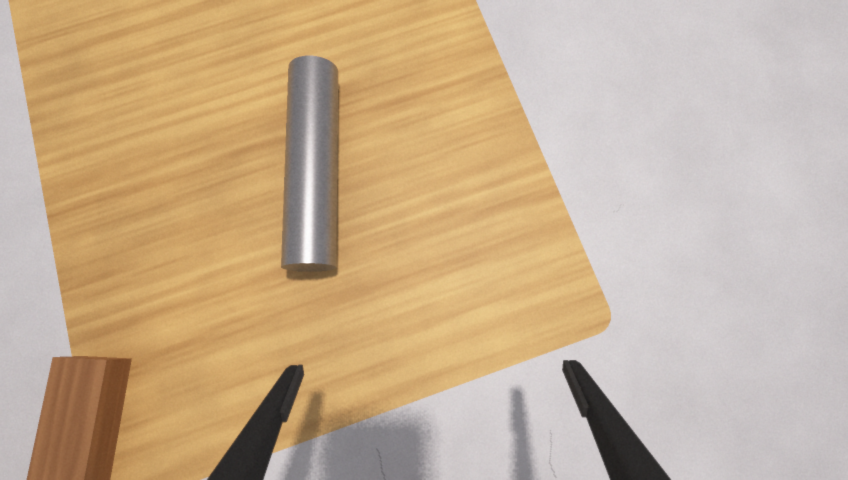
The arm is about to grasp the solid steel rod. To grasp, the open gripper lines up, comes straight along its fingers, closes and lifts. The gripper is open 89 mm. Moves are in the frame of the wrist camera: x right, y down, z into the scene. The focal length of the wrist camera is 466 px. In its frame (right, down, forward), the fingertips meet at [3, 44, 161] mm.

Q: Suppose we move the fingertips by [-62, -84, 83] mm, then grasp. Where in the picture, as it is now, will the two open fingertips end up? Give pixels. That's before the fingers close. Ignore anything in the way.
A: [226, 165] and [396, 161]

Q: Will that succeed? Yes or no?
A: Yes

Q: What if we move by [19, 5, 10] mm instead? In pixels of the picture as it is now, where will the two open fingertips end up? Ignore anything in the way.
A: [363, 374] and [606, 370]

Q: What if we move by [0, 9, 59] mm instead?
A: [336, 352] and [524, 349]

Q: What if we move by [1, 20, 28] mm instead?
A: [323, 399] and [542, 395]

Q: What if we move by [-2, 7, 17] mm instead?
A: [310, 375] and [545, 371]
